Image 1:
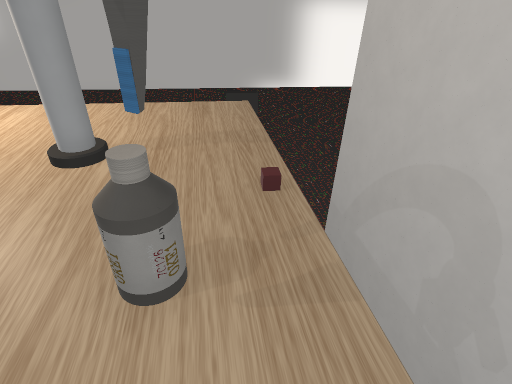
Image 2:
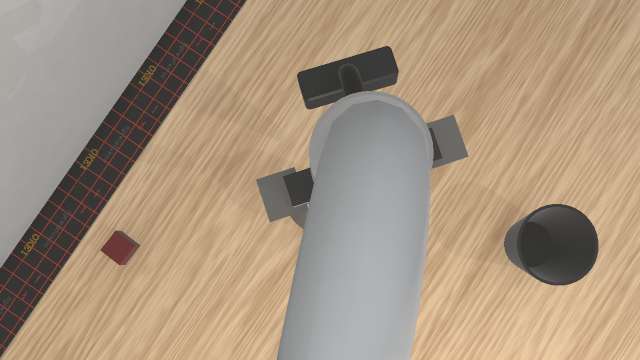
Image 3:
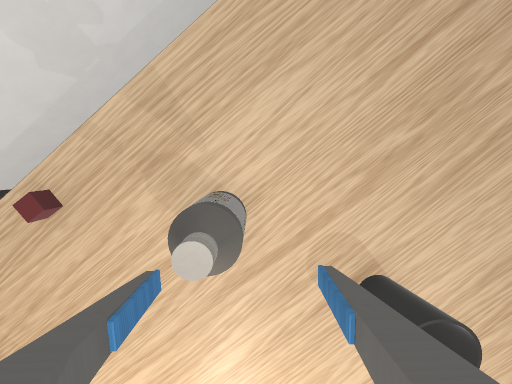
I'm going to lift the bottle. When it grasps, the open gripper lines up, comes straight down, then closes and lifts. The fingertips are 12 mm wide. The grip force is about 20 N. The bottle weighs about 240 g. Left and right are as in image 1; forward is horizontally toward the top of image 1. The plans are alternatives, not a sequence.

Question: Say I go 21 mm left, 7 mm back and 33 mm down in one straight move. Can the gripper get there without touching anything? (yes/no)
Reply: no

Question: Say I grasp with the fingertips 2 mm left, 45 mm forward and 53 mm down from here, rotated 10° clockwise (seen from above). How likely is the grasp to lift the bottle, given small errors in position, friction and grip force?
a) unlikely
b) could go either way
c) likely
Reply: a

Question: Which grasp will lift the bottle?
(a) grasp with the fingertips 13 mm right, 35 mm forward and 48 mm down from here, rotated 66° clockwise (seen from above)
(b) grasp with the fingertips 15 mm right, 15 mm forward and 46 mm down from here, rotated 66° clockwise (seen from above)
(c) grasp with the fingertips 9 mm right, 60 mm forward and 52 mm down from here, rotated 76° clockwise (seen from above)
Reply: (a)
